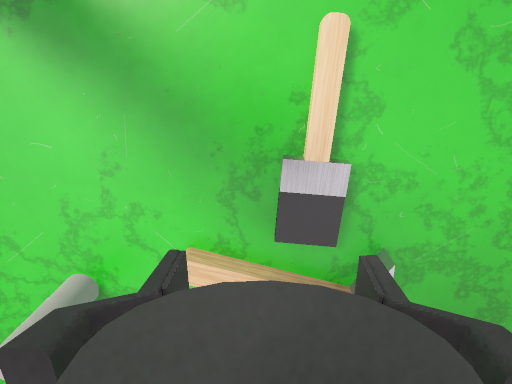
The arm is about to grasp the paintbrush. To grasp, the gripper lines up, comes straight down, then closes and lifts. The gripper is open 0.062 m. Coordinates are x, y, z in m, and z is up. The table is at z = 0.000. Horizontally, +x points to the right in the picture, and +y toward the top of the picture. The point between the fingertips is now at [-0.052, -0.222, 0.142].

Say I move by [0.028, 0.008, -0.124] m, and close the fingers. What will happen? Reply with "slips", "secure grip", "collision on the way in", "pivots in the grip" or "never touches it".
never touches it

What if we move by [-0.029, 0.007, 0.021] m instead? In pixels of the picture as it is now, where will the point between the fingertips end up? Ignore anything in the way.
[174, 299]

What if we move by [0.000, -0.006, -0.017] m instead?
[271, 265]

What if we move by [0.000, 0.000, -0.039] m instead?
[271, 229]

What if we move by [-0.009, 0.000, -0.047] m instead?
[254, 222]

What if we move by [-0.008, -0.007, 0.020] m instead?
[243, 333]

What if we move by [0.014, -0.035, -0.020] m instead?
[300, 315]

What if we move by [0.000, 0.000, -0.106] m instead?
[272, 184]

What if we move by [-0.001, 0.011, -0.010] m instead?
[267, 237]
